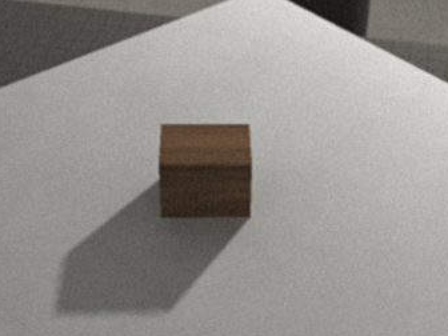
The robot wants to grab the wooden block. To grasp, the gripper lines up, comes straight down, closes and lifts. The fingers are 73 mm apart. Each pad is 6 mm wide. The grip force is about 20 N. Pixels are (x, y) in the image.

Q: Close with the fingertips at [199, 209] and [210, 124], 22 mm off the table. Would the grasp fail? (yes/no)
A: no
